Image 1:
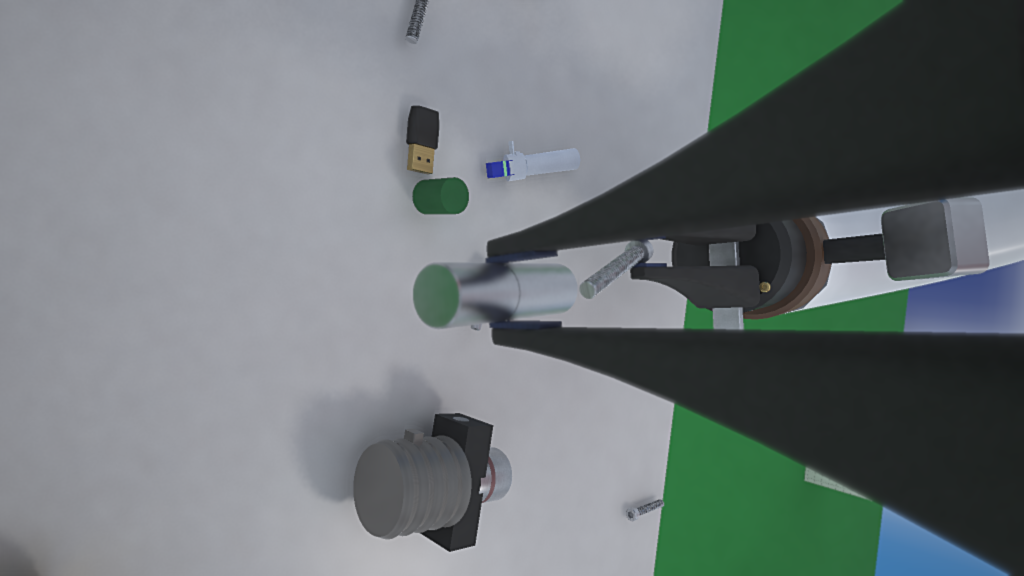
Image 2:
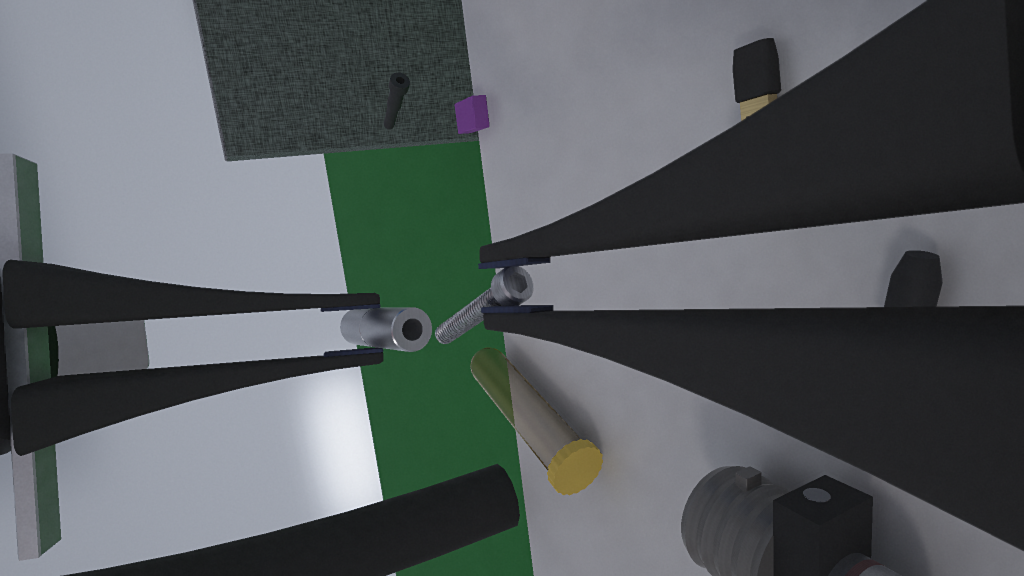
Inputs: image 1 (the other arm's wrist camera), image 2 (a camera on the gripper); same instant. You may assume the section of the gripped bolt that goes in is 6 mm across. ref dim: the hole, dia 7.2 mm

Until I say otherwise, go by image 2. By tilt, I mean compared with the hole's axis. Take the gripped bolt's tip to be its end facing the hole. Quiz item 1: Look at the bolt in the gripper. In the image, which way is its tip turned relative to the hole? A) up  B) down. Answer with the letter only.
B
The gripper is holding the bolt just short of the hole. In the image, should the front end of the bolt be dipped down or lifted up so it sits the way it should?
up
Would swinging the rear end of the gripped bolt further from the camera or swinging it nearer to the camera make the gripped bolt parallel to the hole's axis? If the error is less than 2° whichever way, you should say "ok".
Further
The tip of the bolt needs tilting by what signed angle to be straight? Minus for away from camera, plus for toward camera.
+5°
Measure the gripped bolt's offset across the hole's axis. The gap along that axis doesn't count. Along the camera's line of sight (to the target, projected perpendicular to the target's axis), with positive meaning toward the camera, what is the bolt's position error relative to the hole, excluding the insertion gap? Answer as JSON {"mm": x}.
{"mm": -1}
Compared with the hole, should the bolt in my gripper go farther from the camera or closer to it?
It should go closer to the camera.
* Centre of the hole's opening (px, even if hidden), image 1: [556, 288]
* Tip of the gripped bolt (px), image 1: [587, 290]
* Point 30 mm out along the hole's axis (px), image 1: [604, 286]
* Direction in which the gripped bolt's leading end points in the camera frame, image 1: [-0.56, 0.35, -0.75]
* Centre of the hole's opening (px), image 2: [412, 329]
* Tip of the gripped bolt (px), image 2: [443, 334]
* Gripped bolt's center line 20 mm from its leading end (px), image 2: [473, 313]
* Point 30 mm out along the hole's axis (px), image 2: [458, 332]
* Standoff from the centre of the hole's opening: 20 mm
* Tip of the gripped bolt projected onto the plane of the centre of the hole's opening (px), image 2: [414, 332]
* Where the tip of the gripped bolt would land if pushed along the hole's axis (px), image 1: [553, 292]
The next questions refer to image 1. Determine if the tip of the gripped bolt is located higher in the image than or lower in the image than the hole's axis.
Lower
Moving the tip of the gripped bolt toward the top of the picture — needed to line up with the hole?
Yes
